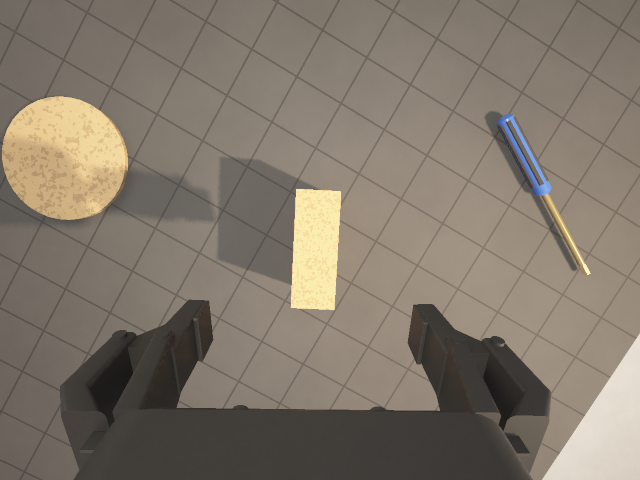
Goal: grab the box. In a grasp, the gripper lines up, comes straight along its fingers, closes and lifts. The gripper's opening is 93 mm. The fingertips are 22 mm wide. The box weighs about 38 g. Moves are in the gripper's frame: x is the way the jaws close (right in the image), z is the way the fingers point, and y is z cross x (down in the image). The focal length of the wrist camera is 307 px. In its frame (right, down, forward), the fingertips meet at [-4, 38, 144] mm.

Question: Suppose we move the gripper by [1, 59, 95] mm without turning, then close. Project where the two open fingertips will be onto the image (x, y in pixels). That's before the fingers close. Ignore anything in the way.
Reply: [256, 313] and [369, 315]

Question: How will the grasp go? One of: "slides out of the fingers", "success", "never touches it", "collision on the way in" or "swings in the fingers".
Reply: never touches it

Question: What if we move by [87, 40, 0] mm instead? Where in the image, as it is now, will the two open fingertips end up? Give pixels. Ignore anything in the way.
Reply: [387, 389] and [565, 392]

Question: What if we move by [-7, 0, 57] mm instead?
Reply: [228, 268] and [373, 271]

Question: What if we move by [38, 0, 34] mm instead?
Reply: [298, 286] and [458, 289]
